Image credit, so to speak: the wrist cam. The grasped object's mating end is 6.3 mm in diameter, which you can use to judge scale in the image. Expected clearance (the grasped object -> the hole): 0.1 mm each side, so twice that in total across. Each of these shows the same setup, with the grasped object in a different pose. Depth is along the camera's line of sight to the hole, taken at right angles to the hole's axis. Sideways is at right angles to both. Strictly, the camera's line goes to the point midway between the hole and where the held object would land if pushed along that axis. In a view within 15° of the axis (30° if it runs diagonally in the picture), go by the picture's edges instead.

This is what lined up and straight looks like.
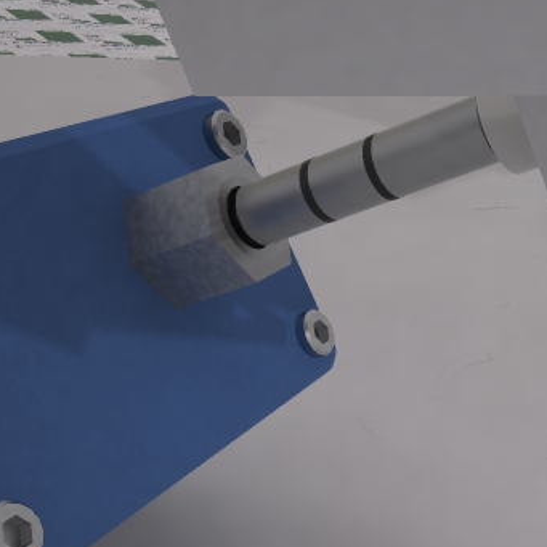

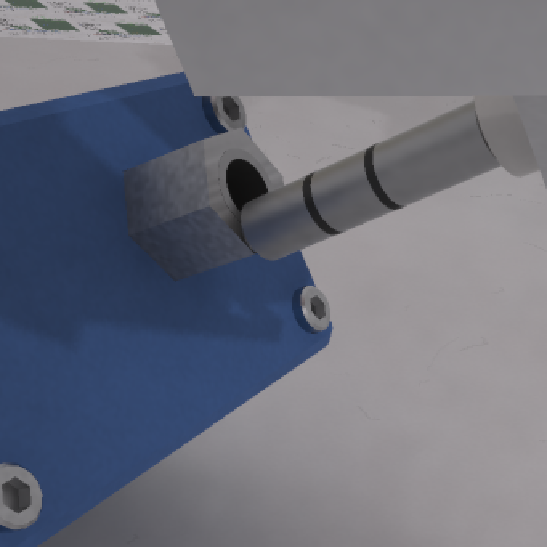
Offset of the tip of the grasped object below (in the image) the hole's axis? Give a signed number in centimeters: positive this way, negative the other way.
0.43

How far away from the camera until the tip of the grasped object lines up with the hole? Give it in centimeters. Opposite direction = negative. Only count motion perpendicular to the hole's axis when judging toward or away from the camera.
0.20

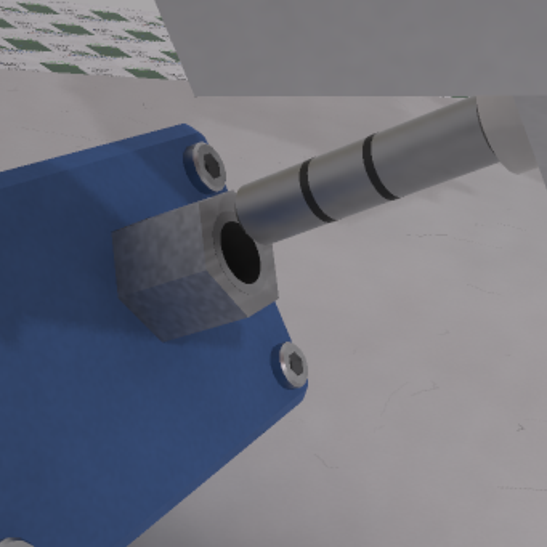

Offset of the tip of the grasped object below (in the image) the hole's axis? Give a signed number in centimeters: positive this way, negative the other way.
-0.30

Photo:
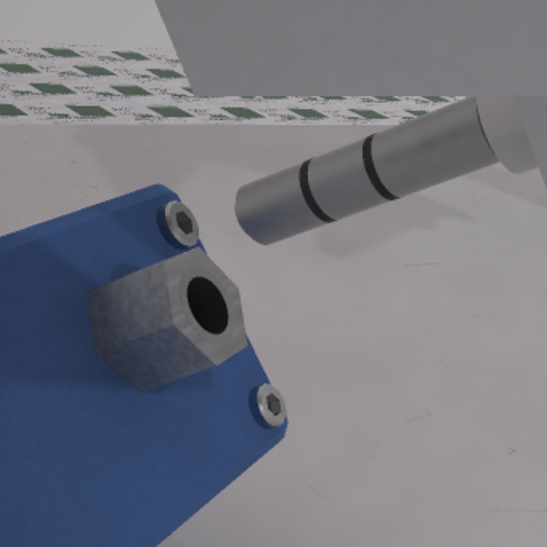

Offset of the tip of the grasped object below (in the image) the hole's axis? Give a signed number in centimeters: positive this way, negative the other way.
-0.69

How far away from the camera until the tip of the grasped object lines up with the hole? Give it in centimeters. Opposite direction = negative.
0.27
